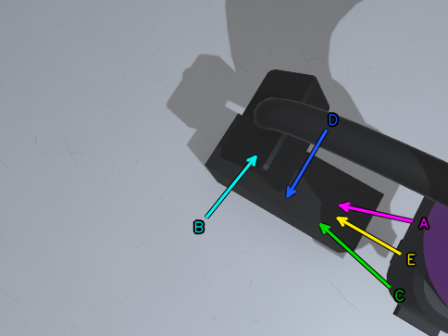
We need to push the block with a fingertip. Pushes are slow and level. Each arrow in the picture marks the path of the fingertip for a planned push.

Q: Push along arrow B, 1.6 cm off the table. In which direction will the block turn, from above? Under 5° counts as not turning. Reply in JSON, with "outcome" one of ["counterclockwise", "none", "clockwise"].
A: {"outcome": "clockwise"}
